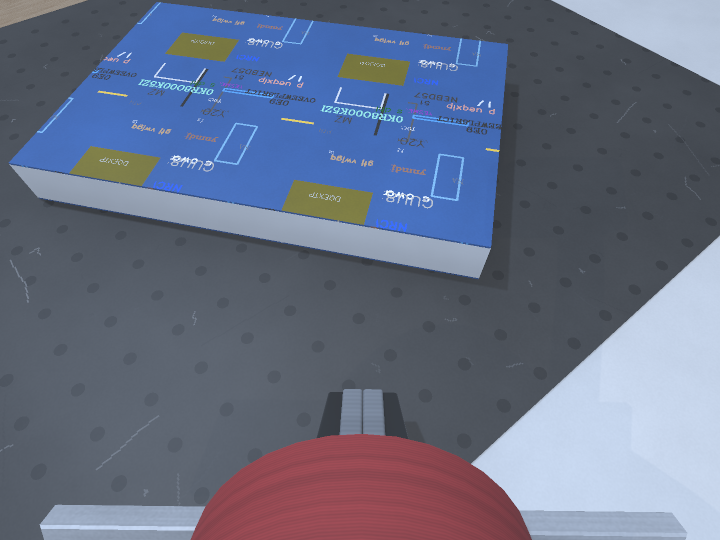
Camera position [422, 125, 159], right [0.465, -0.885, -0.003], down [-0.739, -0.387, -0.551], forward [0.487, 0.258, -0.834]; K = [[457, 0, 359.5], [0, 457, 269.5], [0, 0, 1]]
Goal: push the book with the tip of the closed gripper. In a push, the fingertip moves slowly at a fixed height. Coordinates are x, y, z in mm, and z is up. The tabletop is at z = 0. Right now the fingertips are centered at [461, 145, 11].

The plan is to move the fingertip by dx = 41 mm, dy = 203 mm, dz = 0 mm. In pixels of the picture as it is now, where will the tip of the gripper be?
[28, 137]

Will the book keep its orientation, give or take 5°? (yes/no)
no

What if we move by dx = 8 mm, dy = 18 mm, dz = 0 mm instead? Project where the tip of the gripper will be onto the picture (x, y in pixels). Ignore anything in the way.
[326, 364]

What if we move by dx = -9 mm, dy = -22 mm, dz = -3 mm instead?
[411, 470]

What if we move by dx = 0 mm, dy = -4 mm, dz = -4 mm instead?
[372, 418]
